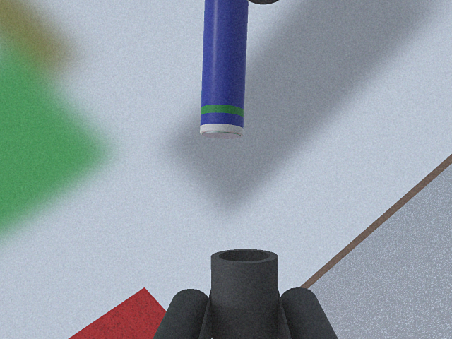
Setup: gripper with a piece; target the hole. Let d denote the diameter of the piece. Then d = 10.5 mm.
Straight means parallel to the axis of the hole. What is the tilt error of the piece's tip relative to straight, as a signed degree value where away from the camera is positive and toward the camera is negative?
-3°

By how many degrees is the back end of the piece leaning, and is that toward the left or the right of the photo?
3°, toward the right.

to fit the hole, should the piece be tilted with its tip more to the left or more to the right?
right

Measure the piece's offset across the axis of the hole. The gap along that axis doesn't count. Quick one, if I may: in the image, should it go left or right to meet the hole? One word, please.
right

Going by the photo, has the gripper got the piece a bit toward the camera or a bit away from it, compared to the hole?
A bit away from the camera, 5.9 mm.

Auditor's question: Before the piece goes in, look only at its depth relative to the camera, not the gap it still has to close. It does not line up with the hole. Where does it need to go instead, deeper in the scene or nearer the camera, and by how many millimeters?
Nearer the camera, 5.9 mm
